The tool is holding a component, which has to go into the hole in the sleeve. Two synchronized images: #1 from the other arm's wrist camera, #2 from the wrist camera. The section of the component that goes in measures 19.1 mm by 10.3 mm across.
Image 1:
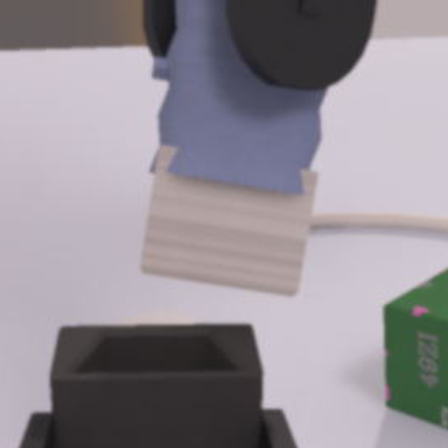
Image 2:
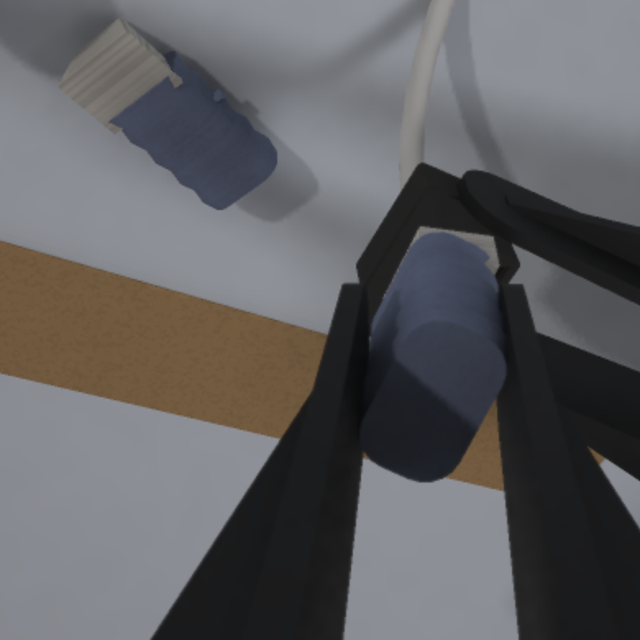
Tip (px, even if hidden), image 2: [433, 275]
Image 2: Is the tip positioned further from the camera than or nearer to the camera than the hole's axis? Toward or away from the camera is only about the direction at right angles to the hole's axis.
Nearer
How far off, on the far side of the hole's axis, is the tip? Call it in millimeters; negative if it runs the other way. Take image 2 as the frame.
-10.4
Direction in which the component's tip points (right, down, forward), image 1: [-0.16, 0.98, 0.09]
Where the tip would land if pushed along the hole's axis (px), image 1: [212, 322]
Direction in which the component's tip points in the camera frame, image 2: [-0.03, -0.23, 0.97]
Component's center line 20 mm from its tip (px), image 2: [432, 323]
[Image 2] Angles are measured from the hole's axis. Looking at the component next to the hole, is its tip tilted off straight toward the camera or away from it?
Its tip is tilted off away from the camera.
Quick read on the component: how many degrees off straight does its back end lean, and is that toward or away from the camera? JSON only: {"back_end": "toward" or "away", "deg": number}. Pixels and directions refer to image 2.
{"back_end": "toward", "deg": 19}
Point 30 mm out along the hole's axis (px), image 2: [487, 439]
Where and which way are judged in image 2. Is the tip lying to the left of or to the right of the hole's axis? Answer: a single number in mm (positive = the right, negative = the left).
-0.5
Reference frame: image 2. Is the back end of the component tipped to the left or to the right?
left
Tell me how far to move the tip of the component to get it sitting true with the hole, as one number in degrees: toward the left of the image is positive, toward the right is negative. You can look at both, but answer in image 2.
5°
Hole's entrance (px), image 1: [156, 349]
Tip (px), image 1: [213, 282]
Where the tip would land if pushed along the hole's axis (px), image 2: [426, 255]
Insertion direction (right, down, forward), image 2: [-0.20, -0.50, 0.84]
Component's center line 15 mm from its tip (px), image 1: [233, 160]
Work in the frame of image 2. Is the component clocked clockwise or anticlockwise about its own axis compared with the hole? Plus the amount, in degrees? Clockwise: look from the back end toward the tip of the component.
2° anticlockwise
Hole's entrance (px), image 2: [445, 305]
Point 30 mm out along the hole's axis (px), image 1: [152, 92]
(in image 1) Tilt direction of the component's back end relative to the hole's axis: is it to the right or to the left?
Right
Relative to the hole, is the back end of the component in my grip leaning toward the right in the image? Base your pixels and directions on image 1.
Yes
